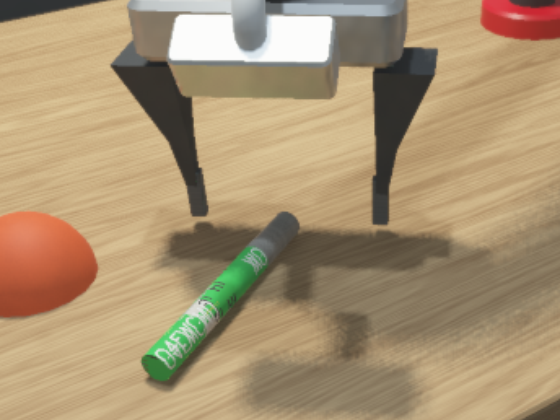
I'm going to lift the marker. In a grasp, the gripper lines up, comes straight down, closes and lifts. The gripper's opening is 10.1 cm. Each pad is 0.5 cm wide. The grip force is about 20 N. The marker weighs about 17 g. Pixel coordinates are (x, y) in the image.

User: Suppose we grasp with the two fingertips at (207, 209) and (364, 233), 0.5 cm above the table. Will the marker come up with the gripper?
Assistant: No.
